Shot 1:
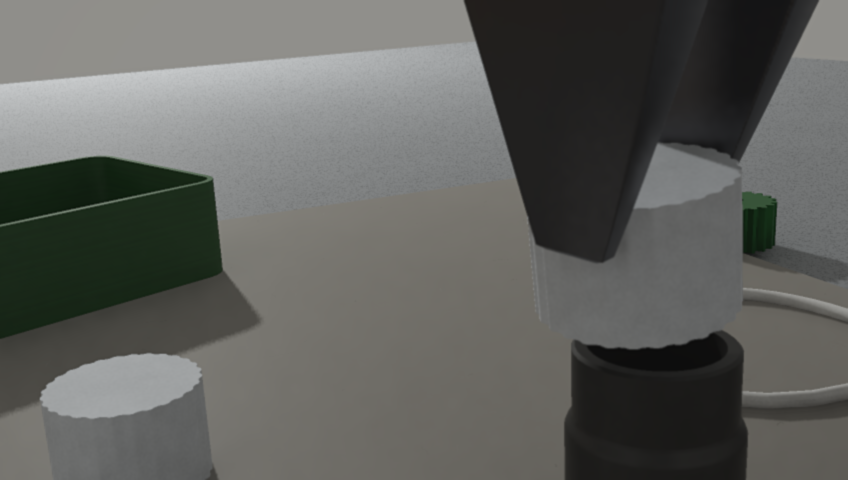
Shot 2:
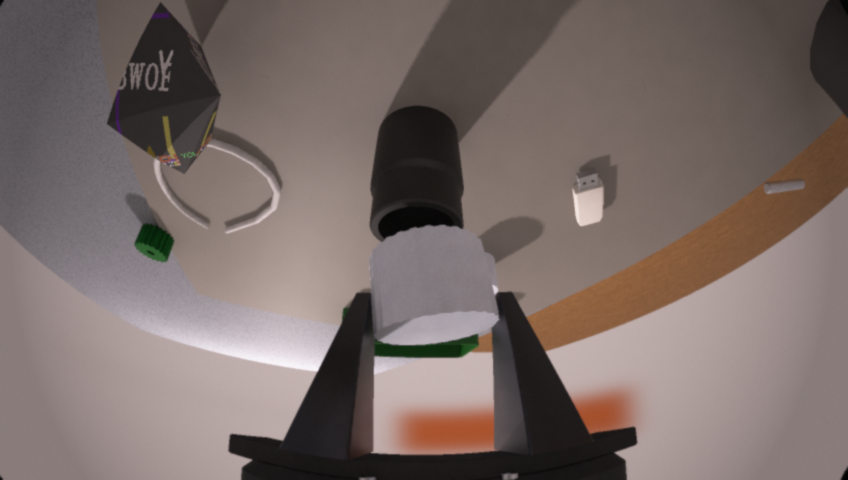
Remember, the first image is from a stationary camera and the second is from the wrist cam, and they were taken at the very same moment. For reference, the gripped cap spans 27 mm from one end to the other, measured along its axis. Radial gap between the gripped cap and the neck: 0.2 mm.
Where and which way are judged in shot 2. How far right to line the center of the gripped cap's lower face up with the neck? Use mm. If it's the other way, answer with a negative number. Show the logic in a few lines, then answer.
Leading end at [426, 257], neck at [416, 229]
Gap along the axis ≈ 9.9 mm
Pushed straight on, it lands at [426, 233]
Its miss has a component of 9.7 px right
Scale that way ≈ 2.71 px/mm
Offset = 9.7 / 2.71 = 3.6 mm
Final answer: -3.6

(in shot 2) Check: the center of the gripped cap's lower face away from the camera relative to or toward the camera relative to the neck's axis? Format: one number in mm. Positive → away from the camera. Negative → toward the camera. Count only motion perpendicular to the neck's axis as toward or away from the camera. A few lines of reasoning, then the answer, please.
Shot 2: leading end at [426, 257], neck at [416, 229]
Shot 1: leading end at [636, 301], neck at [655, 343]
Let g be the gap along the axis, d the offset away from shot 2's camera, and s the offset to the right in shot 2
s ≈ 3.6 mm
In shot 2 it looks 9.7 mm out along the axis: 0.84 g + 0.54 d - 0.01 s = 9.7
In shot 1 it looks -3.9 mm across the axis (right is positive): -0.9 d - 0.43 s = -3.9
Solving: g = 9.9 mm, d = 2.6 mm
Final answer: 2.6

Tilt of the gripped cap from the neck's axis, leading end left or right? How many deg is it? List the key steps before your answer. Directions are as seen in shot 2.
Leading end at [426, 257]
20 mm back along its center line: [434, 310]
If it were straight, that would be at [426, 310]
The difference has a component of 7.4 px right
At about 3.04 px/mm, that's 7.4 / 3.04 = 2.4 mm
Its tail end leans asin(2.4 / 20) = 7° that way, so its leading end points left
Final answer: Left, 7 deg

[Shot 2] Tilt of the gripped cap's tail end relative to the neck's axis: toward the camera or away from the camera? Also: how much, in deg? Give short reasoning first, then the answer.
If it were straight, the gripped cap would be seen about 62° from end-on
It's seen about 63° from end-on
Its tail end leans 63 - 62 = 1° away from the camera, so its leading end points toward the camera
Final answer: Away, 1 deg

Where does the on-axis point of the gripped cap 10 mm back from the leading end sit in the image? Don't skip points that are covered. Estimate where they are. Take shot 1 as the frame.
[634, 255]

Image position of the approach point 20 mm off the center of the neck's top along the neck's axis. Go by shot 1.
[657, 250]

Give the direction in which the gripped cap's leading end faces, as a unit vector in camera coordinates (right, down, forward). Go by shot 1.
[0.12, 0.93, 0.36]

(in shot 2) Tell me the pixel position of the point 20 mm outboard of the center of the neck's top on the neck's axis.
[416, 280]

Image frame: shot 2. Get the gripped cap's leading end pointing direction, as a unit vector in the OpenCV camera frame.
[-0.12, -0.85, 0.51]

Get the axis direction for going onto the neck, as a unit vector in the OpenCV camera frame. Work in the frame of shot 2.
[0.00, -0.86, 0.51]

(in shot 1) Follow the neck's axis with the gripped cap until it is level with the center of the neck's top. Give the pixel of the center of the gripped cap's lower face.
[636, 346]

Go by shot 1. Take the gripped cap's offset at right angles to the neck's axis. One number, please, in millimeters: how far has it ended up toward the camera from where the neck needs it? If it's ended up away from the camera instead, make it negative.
+2.1 mm

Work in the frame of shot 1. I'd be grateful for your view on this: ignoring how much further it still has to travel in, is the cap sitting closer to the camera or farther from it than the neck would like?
closer
